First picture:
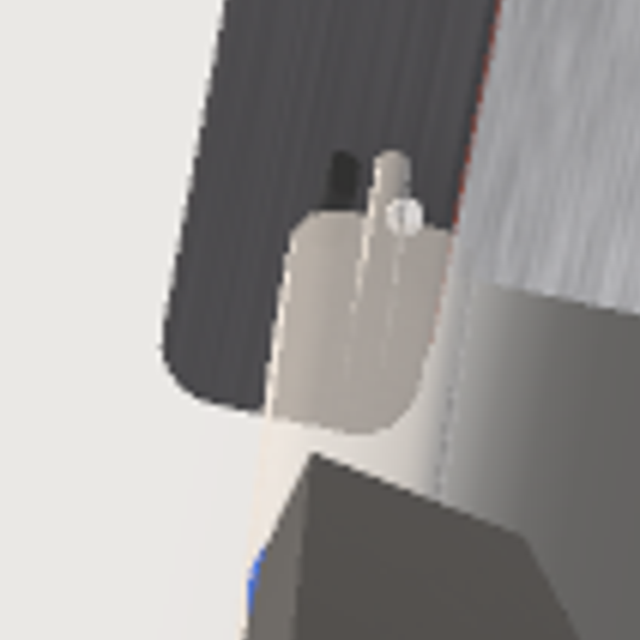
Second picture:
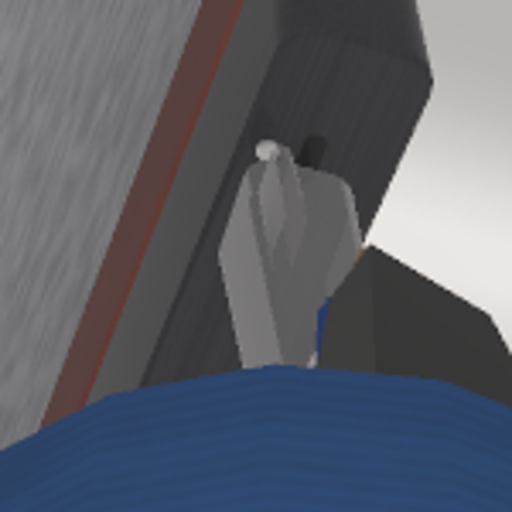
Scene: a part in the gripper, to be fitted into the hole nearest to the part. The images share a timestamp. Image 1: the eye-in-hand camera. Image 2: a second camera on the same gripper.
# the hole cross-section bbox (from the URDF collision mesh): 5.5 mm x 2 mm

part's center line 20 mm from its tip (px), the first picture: [361, 397]
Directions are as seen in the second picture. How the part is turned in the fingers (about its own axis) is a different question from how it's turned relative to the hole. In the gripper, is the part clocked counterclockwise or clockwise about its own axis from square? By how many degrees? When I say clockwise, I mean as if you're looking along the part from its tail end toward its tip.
counterclockwise, 14°
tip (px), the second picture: [274, 172]
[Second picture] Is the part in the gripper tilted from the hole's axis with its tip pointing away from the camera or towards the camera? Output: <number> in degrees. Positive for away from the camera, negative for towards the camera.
+14
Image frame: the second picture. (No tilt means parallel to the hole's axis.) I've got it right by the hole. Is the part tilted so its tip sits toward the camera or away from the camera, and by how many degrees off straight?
Tip away from the camera, 14°
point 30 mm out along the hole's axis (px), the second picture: [329, 399]
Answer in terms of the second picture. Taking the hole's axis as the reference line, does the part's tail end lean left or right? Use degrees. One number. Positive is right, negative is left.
+3
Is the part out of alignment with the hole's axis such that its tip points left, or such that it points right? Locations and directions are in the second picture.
left
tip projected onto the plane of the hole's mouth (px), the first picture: [390, 187]
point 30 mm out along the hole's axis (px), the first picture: [280, 368]
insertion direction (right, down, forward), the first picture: [0.09, -0.12, 0.99]
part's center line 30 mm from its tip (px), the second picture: [306, 324]
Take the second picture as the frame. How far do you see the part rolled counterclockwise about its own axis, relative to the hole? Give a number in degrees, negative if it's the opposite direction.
+1
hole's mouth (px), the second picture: [308, 160]
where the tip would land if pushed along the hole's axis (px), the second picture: [274, 164]
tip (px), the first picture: [388, 193]
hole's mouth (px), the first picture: [335, 201]
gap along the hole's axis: 0.001 m
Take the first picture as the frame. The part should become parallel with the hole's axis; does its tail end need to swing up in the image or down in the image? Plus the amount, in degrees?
up, 15°
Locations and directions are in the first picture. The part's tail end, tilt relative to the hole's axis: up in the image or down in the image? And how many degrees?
down, 15°
